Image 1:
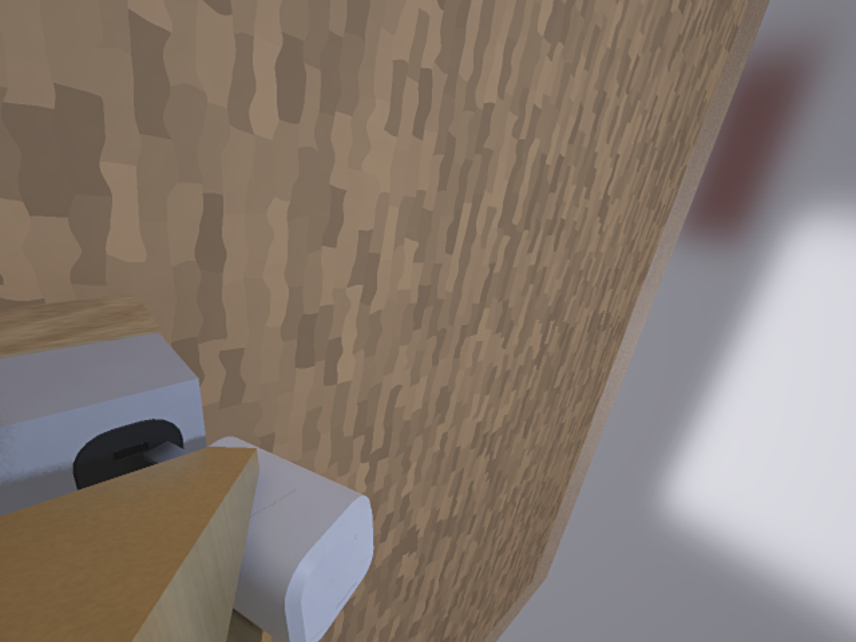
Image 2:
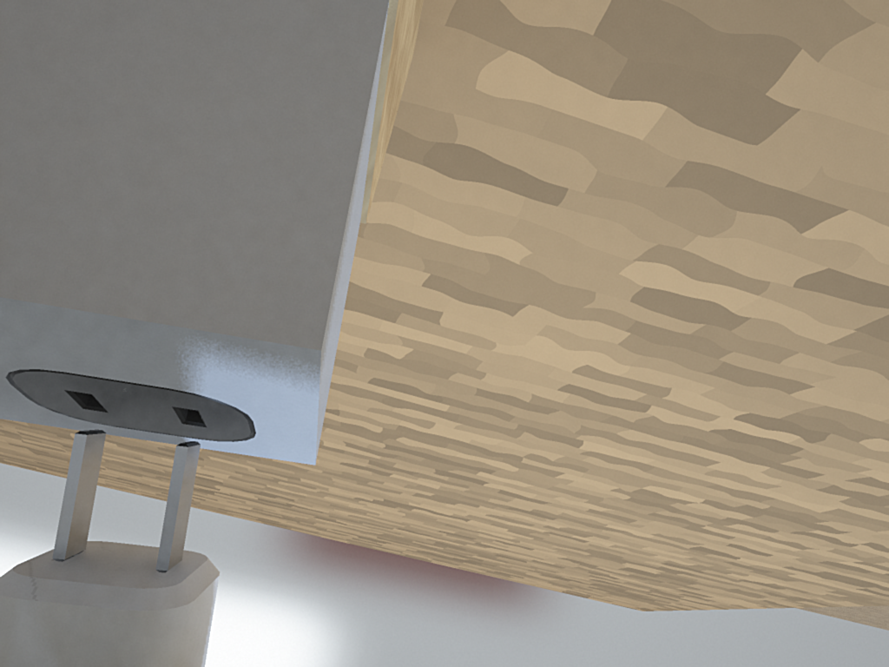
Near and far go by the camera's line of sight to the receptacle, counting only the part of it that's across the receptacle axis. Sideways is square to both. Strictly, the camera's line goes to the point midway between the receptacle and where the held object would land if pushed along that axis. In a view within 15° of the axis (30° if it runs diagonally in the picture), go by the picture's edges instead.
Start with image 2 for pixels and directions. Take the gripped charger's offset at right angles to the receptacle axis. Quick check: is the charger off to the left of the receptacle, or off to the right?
It's off to the right.

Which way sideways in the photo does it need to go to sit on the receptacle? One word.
left

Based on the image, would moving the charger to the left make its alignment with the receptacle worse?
No

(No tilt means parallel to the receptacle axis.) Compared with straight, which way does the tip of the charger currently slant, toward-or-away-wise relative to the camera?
Toward the camera

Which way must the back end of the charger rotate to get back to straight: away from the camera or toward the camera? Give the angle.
Toward the camera, 16°

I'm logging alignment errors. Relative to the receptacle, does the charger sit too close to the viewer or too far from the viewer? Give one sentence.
It sits too far from the viewer.

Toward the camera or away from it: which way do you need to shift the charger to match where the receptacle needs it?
Toward

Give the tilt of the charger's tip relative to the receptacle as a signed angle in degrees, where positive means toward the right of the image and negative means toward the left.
-6°

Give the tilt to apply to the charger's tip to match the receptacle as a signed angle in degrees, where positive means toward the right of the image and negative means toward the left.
+6°

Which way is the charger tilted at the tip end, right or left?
Left
